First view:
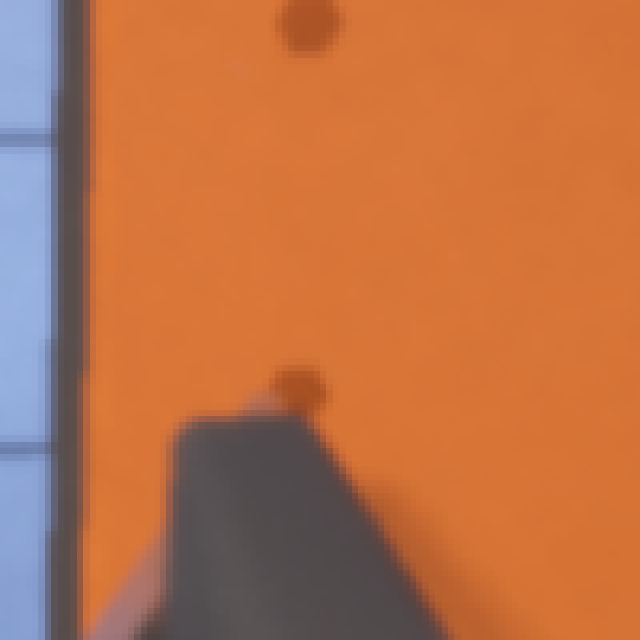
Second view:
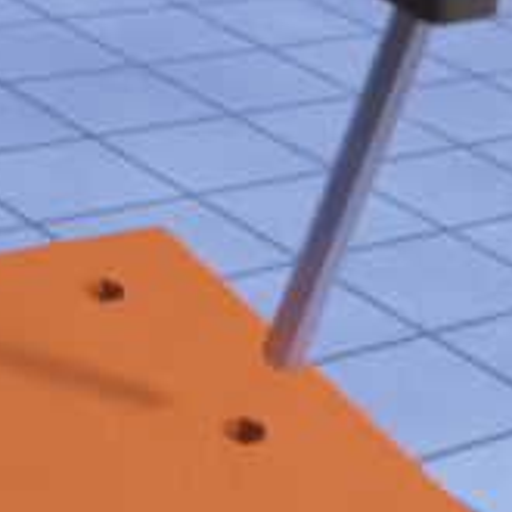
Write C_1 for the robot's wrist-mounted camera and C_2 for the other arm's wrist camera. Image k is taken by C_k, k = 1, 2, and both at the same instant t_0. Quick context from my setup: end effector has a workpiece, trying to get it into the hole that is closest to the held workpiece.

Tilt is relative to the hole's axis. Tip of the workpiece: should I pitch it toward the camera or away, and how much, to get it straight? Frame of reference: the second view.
Away, 9.1°
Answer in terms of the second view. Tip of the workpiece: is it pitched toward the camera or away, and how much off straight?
Toward, 9.1°
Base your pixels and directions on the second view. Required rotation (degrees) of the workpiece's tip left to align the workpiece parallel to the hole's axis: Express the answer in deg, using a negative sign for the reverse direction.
-9.1
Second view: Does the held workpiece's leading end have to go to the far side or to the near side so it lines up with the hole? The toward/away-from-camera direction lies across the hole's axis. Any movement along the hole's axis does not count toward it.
Near side
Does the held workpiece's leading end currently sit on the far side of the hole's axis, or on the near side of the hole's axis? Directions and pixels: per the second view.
Far side
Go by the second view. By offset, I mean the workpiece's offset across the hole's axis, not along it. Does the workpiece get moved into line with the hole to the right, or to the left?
left
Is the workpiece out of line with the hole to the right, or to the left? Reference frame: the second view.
right
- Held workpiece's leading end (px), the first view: (266, 419)
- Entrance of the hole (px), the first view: (297, 396)
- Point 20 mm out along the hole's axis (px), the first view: (321, 480)
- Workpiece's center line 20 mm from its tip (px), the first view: (207, 514)
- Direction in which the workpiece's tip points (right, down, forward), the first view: [0.31, -0.15, 0.94]
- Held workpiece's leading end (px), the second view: (280, 362)
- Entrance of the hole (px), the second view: (243, 430)
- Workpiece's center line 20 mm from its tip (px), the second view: (356, 164)
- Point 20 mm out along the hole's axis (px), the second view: (278, 243)
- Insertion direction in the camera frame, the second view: [-0.22, 0.80, 0.56]
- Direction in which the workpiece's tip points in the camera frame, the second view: [-0.37, 0.84, 0.40]
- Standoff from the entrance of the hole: 7.2 mm
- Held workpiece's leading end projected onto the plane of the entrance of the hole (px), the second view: (267, 426)
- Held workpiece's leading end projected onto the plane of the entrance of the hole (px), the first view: (260, 391)
